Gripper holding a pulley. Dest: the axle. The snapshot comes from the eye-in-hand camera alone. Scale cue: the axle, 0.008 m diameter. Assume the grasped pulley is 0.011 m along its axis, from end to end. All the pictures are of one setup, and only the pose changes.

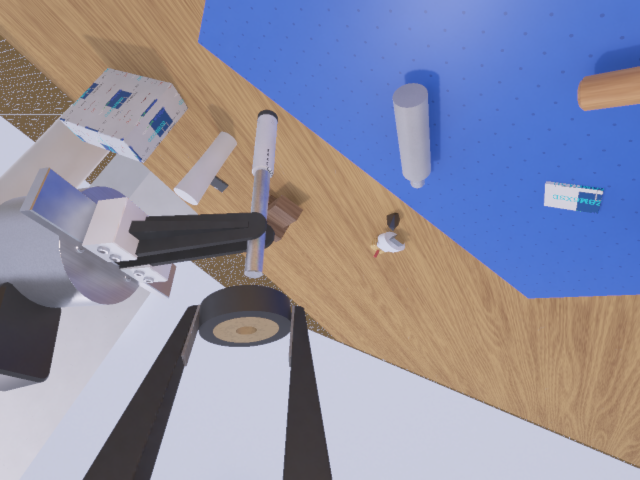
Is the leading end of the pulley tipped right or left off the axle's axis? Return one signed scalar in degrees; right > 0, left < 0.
-6

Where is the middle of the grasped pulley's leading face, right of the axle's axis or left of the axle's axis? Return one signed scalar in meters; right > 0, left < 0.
-0.002
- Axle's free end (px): (253, 274)
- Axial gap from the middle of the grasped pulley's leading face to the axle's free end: 0.015 m

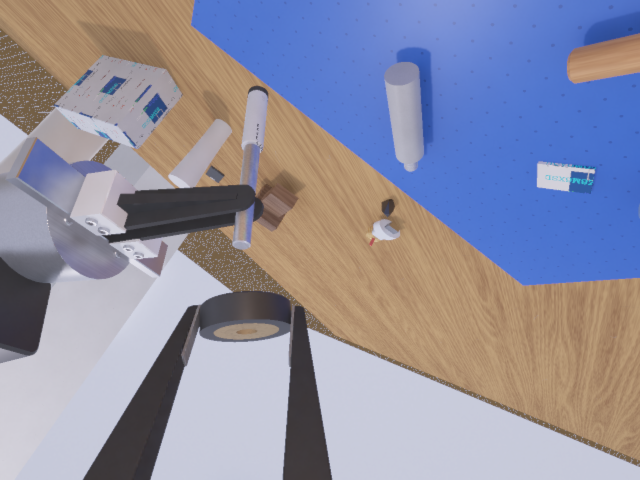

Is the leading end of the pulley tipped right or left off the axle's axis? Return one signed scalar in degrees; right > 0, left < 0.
-7

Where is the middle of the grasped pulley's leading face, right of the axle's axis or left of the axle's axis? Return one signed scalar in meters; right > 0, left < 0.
0.005
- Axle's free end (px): (241, 245)
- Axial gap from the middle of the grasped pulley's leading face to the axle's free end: 0.026 m

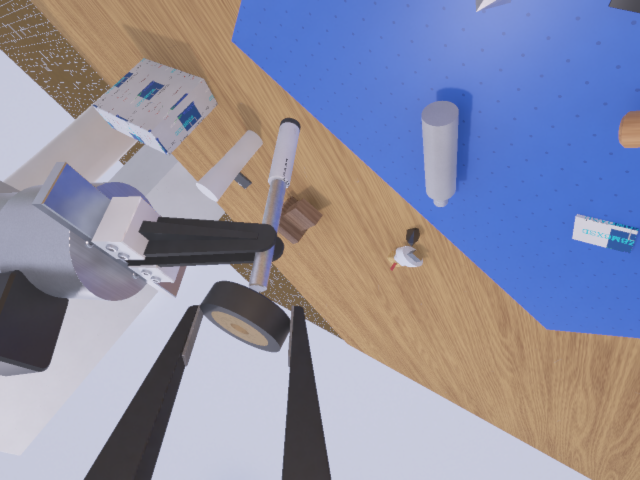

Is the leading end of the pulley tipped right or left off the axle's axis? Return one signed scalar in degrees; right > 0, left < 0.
18

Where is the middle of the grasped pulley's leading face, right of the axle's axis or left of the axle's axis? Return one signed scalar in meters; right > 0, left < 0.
0.000
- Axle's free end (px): (257, 288)
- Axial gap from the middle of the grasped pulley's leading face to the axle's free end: 0.008 m

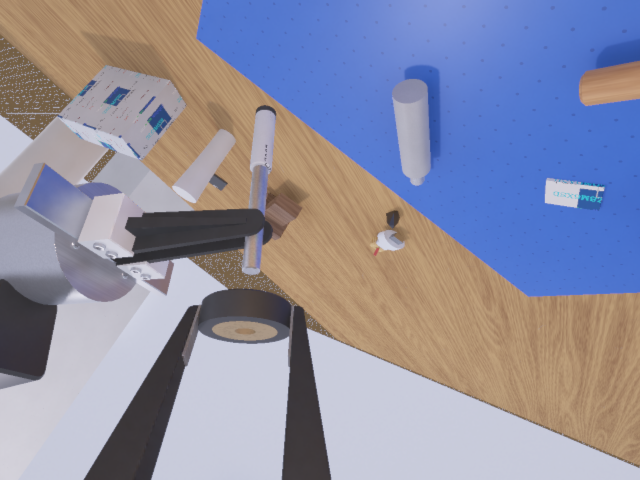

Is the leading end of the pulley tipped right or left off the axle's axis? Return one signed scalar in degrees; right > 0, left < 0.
0

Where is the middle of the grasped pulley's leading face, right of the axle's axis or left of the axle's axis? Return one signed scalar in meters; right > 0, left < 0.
0.000
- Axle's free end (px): (250, 271)
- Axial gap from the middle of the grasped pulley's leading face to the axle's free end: 0.015 m

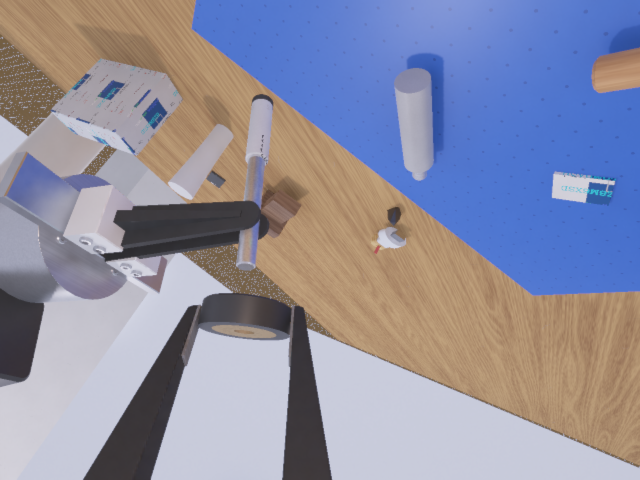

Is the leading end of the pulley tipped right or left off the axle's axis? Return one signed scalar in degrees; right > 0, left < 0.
4

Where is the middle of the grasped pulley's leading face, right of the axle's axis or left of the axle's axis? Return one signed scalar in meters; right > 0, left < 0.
0.003
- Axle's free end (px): (245, 267)
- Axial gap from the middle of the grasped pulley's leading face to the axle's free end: 0.013 m

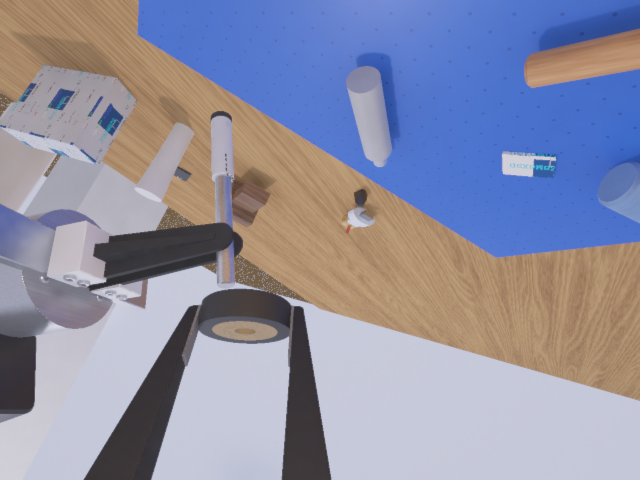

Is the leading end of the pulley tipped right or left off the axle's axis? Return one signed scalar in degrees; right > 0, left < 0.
8

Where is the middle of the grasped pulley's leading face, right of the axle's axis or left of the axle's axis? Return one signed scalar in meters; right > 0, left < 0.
0.009
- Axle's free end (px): (226, 285)
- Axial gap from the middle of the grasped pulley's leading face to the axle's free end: 0.012 m

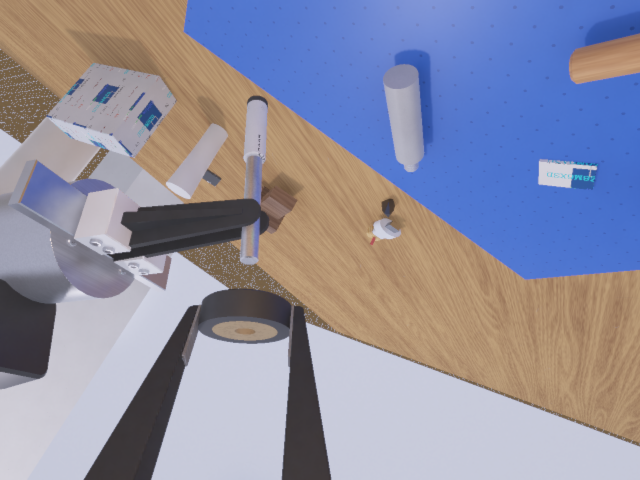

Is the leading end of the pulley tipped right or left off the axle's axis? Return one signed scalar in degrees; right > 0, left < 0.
2

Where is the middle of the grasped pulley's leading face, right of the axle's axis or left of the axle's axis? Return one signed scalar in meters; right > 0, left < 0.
0.000
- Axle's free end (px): (249, 261)
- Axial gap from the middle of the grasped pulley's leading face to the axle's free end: 0.020 m

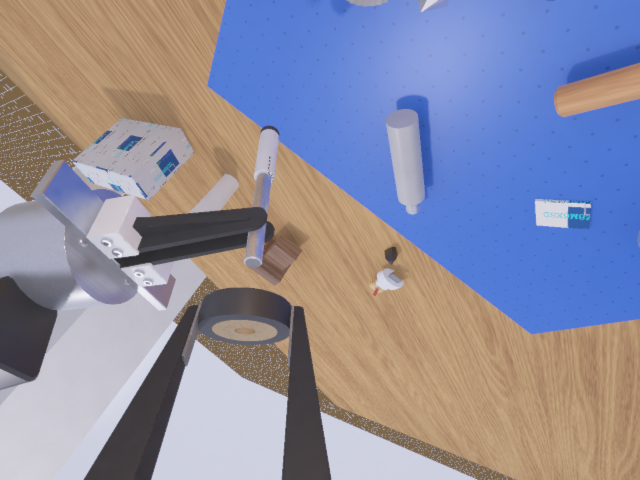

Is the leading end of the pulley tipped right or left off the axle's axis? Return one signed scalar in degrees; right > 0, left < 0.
-1

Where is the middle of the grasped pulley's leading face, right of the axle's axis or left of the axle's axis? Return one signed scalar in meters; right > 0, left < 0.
0.000
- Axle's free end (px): (252, 263)
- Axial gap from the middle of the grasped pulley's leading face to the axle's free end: 0.021 m
